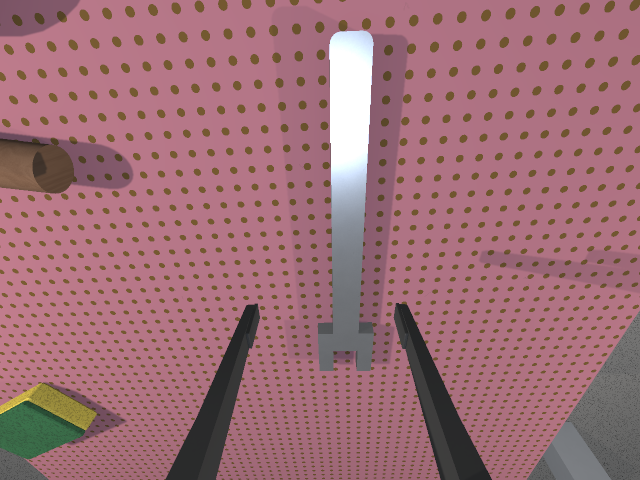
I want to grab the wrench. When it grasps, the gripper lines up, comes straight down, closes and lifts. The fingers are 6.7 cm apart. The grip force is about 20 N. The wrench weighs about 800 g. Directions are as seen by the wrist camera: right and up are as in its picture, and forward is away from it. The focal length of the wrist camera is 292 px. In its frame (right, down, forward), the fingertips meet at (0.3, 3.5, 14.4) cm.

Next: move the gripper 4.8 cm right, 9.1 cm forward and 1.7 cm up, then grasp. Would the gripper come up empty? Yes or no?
Yes
